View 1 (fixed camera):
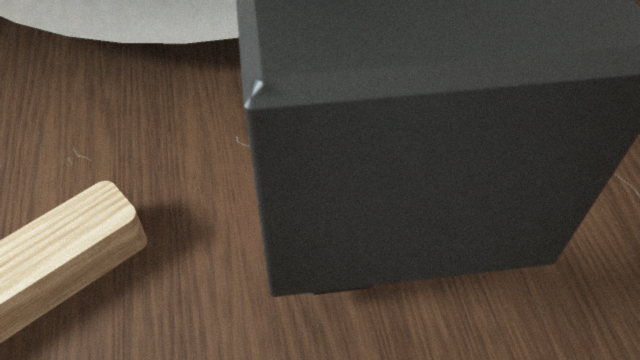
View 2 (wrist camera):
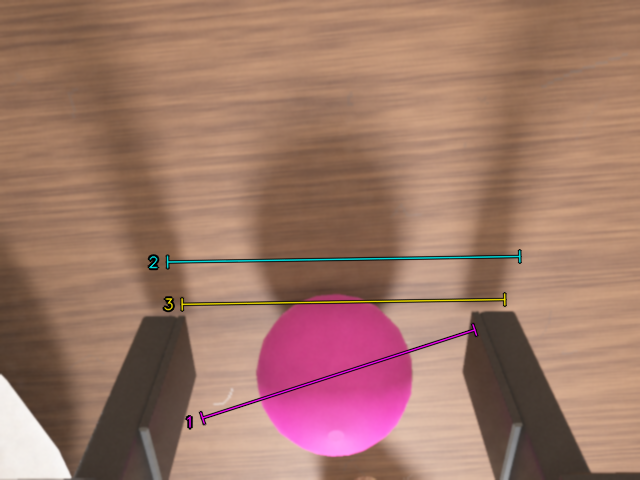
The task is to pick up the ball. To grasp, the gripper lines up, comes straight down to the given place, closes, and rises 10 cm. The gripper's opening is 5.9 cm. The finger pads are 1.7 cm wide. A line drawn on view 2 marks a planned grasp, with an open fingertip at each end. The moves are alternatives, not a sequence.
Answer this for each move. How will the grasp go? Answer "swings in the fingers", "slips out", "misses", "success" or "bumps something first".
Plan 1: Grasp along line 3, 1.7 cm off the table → slips out
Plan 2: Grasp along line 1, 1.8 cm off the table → success
